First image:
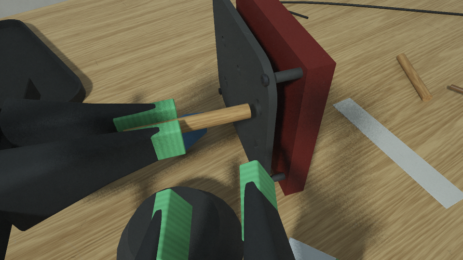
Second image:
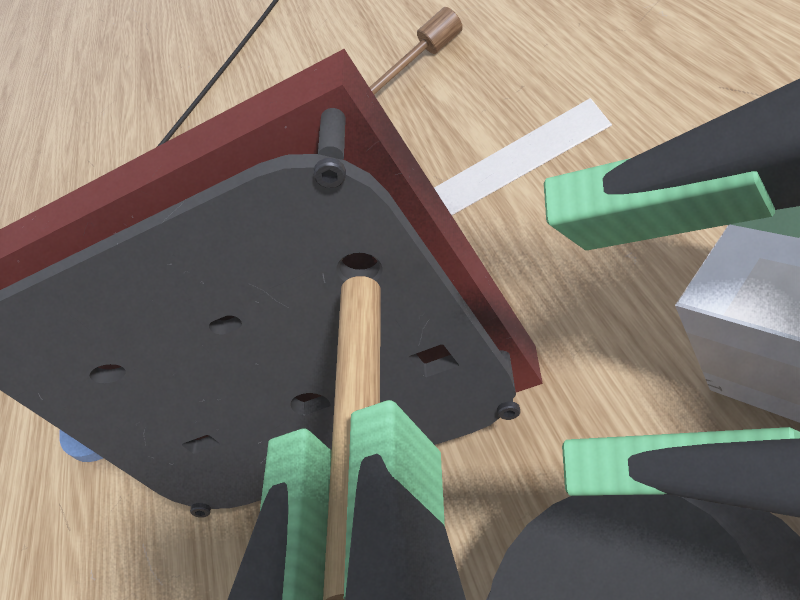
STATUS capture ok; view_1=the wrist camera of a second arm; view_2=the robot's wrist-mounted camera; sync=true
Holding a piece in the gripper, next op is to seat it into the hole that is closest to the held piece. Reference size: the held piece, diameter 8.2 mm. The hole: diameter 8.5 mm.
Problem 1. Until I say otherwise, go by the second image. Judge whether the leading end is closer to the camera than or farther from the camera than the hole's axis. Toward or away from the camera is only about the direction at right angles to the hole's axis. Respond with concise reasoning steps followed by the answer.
The second image: leading end at (360, 290), hole at (359, 269)
The first image: leading end at (248, 110), hole at (258, 107)
Let g be the gap along the axis, d the offset away from the second image's camera, and s the offset to the right in the second image
s ≈ 0.3 mm
In the second image it looks 4.3 mm out along the axis: 0.69 g + 0.72 d = 4.3
In the first image it looks 5.5 mm out along the axis: 0.96 g + 0.26 d - 0.06 s = 5.5
Solving: g = 5.6 mm, d = 0.6 mm
Final answer: Farther
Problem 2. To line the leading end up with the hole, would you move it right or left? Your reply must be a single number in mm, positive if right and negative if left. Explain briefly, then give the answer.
Leading end at (360, 290), hole at (359, 269)
Gap along the axis ≈ 5.6 mm
Pushed straight in, it lands at (361, 271)
Its miss has a component of 1.6 px right
Scale that way ≈ 4.73 px/mm
Offset = 1.6 / 4.73 = 0.3 mm
Final answer: -0.3
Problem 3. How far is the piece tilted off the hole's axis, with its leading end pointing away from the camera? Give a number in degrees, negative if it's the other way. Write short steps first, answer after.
If it were straight, the piece would be seen about 45° from end-on
It's seen about 46° from end-on
Its tail end leans 46 - 45 = 1° farther from the camera, so its leading end points closer to the camera
Final answer: -1
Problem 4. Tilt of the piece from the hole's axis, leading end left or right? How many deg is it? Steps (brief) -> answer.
Leading end at (360, 290)
30 mm back along its center line: (356, 409)
If it were straight, that would be at (359, 408)
The difference has a component of 2.3 px left
At about 5.55 px/mm, that's 2.3 / 5.55 = 0.4 mm
Its tail end leans asin(0.4 / 30) = 1° that way, so its leading end points right
Final answer: Right, 1 deg
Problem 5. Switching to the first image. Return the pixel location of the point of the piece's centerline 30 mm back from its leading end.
(194, 122)
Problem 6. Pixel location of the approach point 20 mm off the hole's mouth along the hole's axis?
(223, 115)
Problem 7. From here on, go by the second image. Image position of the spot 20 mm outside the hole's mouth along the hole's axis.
(358, 341)
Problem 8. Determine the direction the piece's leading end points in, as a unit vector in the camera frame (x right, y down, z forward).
[-0.01, -0.72, 0.69]
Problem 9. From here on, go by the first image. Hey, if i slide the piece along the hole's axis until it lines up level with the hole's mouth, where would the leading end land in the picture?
(258, 108)
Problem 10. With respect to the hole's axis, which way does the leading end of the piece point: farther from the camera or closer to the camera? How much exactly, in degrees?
Closer, 1 deg
